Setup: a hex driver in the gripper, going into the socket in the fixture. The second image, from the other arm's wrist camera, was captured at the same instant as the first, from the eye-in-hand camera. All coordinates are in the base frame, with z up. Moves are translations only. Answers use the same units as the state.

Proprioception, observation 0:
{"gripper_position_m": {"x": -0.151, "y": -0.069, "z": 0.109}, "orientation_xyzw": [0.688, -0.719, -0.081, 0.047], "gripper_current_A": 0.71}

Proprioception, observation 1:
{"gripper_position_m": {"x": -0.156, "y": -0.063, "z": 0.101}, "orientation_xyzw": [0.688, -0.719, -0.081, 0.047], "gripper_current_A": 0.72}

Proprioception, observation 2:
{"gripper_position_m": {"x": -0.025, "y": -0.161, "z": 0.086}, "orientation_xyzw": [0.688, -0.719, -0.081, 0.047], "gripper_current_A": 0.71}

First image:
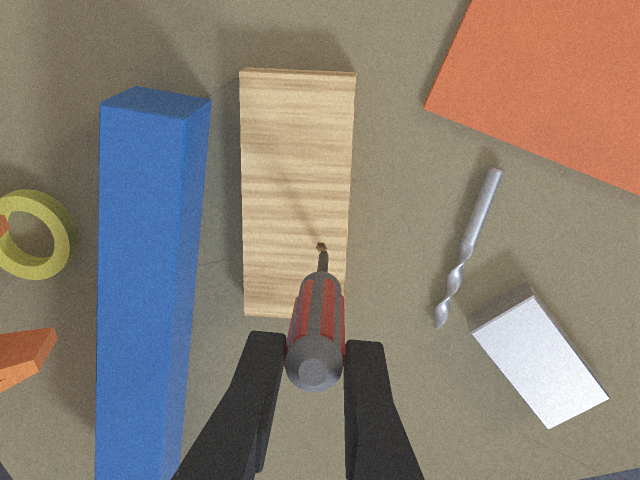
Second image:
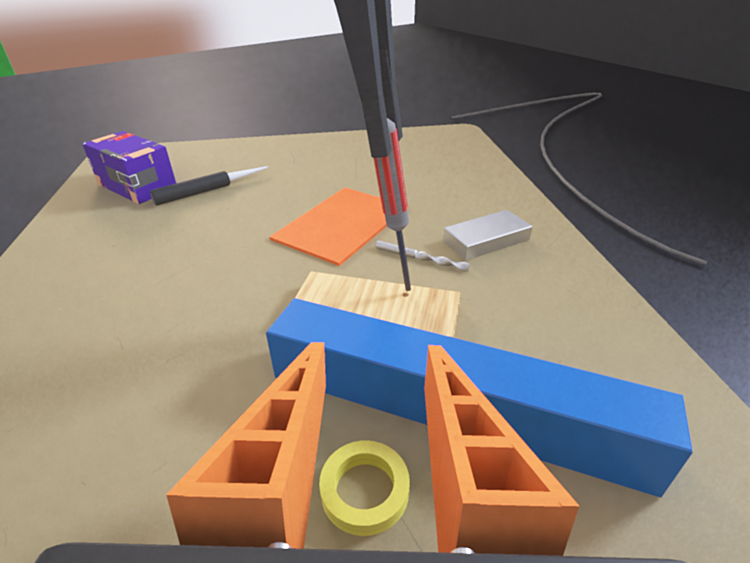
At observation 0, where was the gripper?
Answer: {"x": -0.151, "y": -0.069, "z": 0.109}

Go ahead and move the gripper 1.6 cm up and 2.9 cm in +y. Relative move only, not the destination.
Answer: {"x": 0.000, "y": 0.029, "z": 0.016}
